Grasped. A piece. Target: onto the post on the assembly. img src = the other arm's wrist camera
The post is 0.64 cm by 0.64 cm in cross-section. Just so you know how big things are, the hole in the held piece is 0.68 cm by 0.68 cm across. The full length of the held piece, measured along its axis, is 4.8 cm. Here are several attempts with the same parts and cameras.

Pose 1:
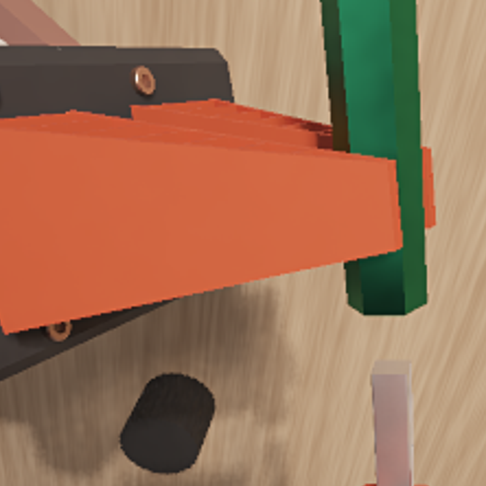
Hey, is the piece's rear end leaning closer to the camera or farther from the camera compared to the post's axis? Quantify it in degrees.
0 deg
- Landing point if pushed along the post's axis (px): (389, 363)
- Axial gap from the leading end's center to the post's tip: 10.5 mm

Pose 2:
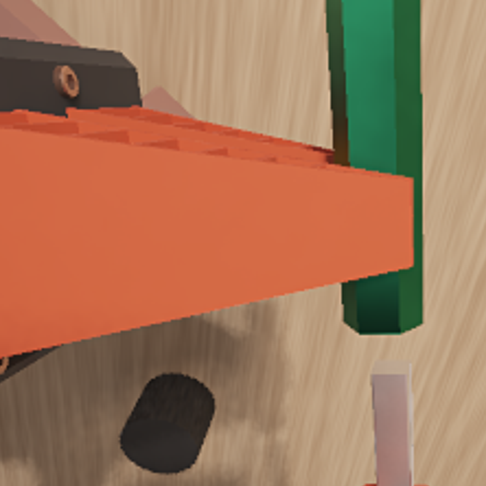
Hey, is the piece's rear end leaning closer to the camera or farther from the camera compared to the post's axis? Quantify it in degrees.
Farther, 2 deg
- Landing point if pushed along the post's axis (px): (385, 368)
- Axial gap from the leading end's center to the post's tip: 7.8 mm

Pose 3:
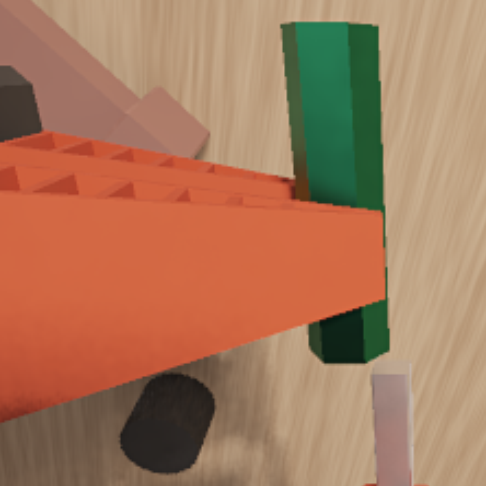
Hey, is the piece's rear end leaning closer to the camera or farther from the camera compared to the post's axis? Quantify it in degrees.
0 deg
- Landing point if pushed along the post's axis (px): (350, 371)
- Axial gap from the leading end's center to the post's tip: 3.5 mm

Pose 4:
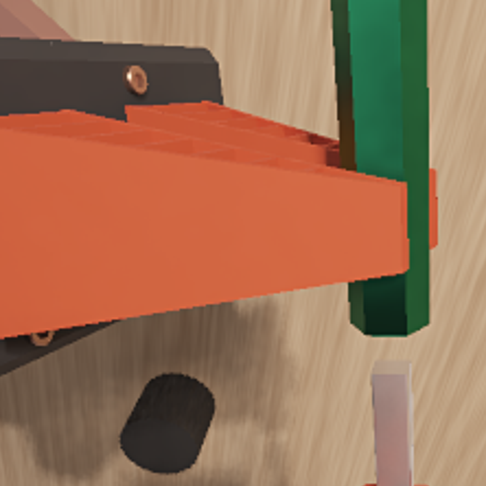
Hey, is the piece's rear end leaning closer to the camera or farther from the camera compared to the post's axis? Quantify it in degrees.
0 deg
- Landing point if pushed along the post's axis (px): (391, 366)
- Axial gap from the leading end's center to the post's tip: 7.6 mm

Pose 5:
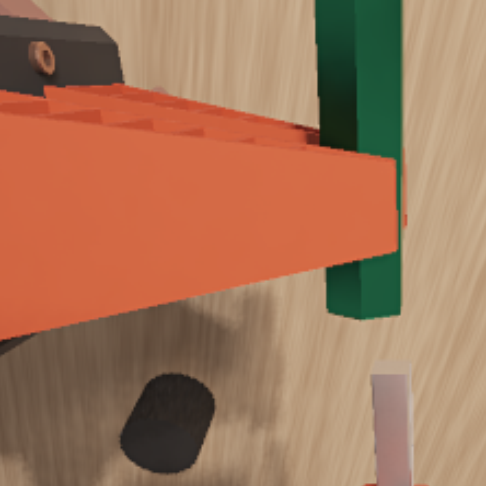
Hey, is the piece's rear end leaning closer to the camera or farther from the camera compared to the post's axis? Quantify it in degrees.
Farther, 2 deg
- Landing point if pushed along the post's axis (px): (369, 370)
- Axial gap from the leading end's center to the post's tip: 10.9 mm
